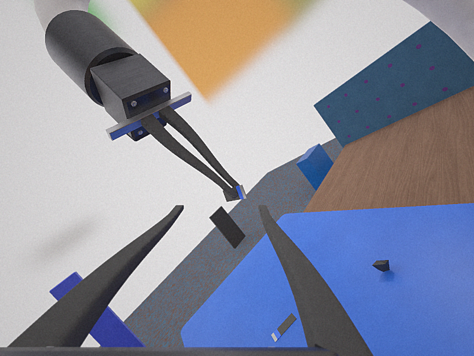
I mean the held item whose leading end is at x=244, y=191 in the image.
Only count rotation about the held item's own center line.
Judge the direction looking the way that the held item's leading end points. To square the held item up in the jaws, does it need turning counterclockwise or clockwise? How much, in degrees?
clockwise, 18°
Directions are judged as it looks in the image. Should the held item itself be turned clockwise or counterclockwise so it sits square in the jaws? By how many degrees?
counterclockwise, 18°
